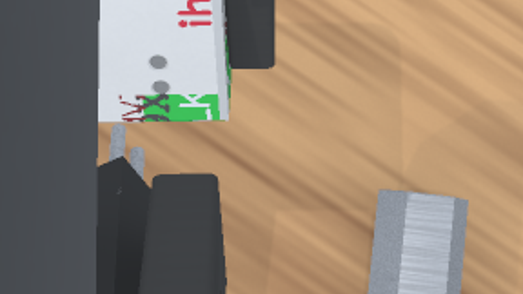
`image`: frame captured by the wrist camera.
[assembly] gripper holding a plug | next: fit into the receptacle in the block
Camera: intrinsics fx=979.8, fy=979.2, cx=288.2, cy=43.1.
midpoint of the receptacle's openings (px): (159, 76)
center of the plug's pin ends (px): (128, 140)
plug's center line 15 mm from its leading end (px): (123, 217)
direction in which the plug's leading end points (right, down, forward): [-0.09, -0.60, 0.79]
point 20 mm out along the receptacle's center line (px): (146, 159)
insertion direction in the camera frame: [-0.01, -0.58, 0.82]
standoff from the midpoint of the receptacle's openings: 19.1 mm
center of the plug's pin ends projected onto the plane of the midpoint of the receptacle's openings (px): (143, 61)
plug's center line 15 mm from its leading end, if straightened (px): (114, 215)
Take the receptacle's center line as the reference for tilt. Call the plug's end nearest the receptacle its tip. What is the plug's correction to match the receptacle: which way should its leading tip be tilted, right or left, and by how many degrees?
Right, 5 degrees
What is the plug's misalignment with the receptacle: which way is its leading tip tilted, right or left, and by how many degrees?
Left, 5 degrees
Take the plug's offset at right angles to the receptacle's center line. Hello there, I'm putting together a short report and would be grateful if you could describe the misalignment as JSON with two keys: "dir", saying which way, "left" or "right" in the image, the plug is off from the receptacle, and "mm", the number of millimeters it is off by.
{"dir": "left", "mm": 3.0}
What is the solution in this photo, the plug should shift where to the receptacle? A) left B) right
B
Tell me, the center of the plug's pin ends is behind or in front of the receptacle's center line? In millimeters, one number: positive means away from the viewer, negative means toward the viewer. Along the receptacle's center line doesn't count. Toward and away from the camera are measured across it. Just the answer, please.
-2.3
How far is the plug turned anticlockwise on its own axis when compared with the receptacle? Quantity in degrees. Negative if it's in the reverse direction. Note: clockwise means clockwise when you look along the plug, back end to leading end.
25
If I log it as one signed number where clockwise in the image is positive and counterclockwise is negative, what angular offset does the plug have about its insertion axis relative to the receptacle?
-25°
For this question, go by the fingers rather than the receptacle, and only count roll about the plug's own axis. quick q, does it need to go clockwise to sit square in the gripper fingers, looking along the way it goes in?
yes
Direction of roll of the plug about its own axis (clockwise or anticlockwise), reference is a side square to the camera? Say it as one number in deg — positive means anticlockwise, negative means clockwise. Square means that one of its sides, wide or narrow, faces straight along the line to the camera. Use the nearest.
34
